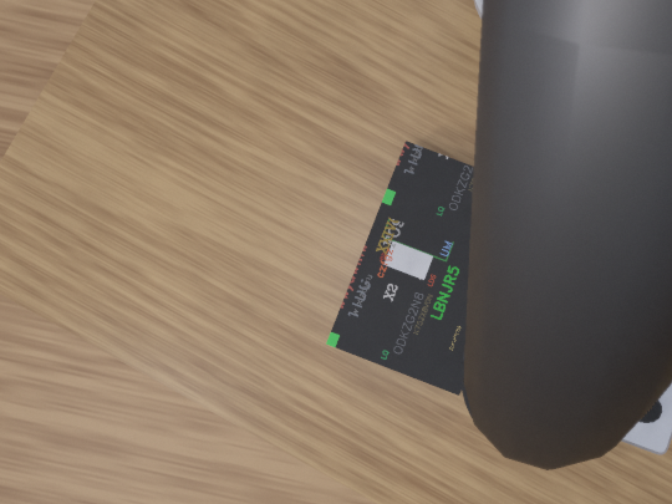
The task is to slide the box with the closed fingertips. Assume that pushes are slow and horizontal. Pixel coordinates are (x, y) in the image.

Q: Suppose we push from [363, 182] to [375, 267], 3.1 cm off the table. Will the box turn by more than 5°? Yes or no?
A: Yes

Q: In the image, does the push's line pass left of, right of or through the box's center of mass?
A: Left of it

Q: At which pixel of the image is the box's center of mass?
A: [433, 266]

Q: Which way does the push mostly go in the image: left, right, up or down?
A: down
